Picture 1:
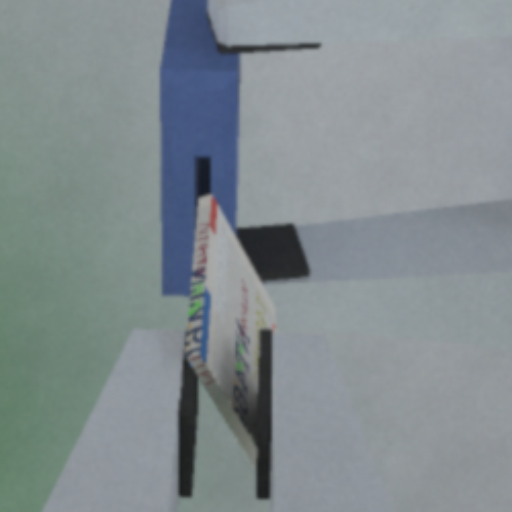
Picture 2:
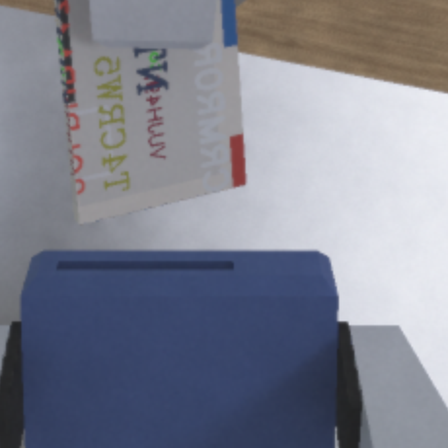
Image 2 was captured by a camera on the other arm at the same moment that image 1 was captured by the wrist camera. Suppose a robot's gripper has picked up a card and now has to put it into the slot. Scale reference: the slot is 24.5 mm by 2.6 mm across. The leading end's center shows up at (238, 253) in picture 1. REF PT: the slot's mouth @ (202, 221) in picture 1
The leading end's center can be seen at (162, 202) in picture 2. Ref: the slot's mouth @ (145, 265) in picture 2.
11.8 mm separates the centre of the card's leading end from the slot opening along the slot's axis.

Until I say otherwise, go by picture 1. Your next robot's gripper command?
Tilt the card's tail end 3.9° toward the viewer, pivoting on its leading end. Twist it 24.7° clockwise, as seen from its tail end. Move the card 6 mm to the left and 3 mm away from the viewer. Then push it straight in.

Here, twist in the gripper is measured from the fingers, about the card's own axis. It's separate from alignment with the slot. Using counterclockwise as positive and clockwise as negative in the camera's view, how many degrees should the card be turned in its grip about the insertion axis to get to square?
-24.7°

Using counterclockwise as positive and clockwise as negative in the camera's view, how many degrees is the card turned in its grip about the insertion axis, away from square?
+24.7°
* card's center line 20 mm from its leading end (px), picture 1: (233, 350)
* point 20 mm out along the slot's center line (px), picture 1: (196, 301)
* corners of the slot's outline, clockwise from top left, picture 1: (194, 156), (211, 156), (210, 282), (194, 282)
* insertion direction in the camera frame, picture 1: [0.01, -0.42, 0.91]
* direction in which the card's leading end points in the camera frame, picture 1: [0.02, -0.48, 0.88]
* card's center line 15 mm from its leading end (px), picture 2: (154, 94)
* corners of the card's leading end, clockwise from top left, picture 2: (74, 220), (239, 180), (246, 185), (79, 225)
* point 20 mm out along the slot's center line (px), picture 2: (144, 128)
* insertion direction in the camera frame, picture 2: [0.00, 0.98, 0.20]
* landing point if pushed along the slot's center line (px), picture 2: (162, 284)
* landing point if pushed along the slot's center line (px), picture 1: (239, 208)

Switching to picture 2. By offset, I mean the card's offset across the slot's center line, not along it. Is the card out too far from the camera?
No

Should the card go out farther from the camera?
Yes
